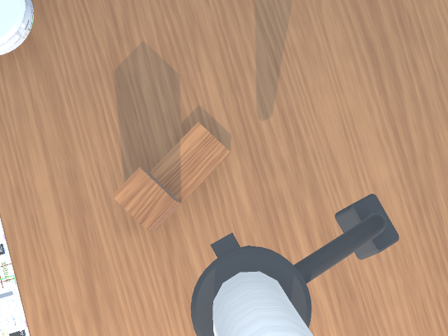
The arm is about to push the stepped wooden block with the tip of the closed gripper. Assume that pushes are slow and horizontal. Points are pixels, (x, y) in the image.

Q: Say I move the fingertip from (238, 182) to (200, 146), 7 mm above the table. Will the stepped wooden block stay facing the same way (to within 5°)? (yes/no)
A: no
